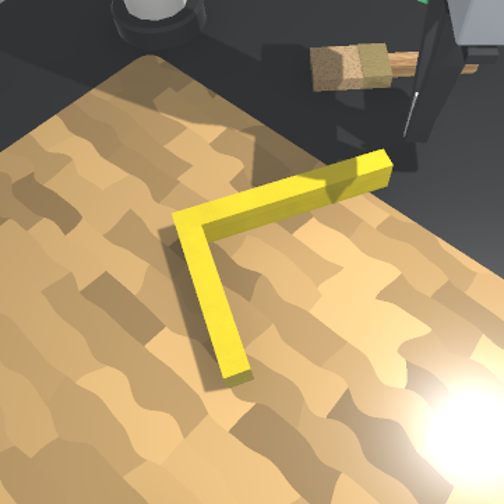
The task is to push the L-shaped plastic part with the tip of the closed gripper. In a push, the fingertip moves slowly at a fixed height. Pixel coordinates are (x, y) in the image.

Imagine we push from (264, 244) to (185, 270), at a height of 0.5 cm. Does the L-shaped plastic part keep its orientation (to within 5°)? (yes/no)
yes
